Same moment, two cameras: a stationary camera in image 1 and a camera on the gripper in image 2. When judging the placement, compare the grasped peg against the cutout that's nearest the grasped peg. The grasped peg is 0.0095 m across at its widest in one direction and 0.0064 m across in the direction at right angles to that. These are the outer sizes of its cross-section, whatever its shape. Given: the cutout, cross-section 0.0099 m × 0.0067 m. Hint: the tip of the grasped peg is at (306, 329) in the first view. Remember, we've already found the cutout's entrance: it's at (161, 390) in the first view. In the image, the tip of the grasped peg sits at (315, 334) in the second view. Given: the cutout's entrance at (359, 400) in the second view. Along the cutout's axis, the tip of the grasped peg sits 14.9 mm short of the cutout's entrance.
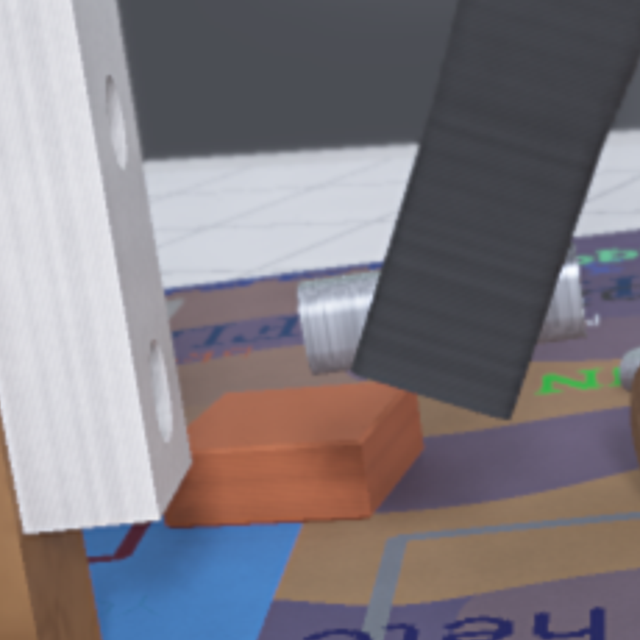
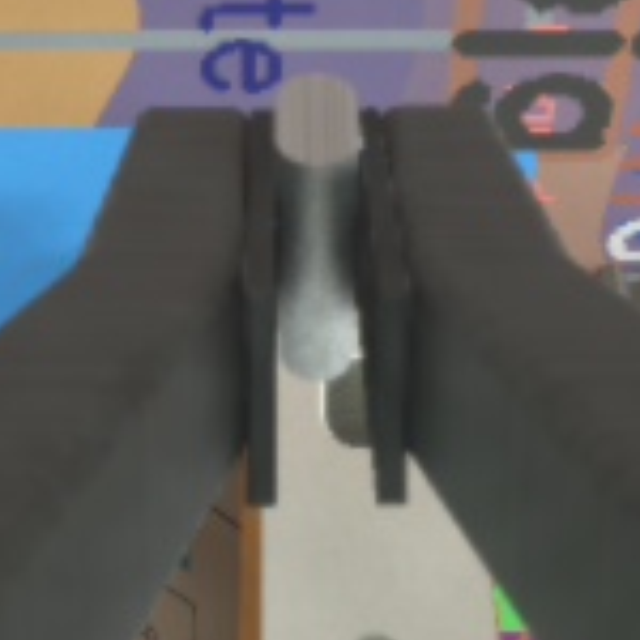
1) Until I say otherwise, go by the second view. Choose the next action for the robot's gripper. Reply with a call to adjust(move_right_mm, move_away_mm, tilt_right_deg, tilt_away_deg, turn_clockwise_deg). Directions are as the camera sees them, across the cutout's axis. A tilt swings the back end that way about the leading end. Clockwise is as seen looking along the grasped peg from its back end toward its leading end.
adjust(4.2, 3.8, 0, 1, 0)
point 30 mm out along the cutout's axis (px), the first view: (458, 356)
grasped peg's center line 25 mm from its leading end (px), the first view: (556, 292)
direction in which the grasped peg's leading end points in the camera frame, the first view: [-0.97, 0.12, 0.21]
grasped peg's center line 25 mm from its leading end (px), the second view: (316, 138)
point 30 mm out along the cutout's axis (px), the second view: (370, 186)
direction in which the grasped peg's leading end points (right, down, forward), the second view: [0.02, 0.76, 0.65]
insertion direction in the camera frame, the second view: [0.01, 0.77, 0.64]
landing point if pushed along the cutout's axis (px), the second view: (313, 433)
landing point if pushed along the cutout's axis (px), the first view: (163, 346)
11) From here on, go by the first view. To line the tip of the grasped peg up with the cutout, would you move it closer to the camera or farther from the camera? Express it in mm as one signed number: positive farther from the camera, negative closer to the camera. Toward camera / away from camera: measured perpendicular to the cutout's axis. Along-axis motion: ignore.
-3.6
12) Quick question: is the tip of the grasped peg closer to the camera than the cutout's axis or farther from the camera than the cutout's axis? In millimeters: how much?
farther, 3.6 mm
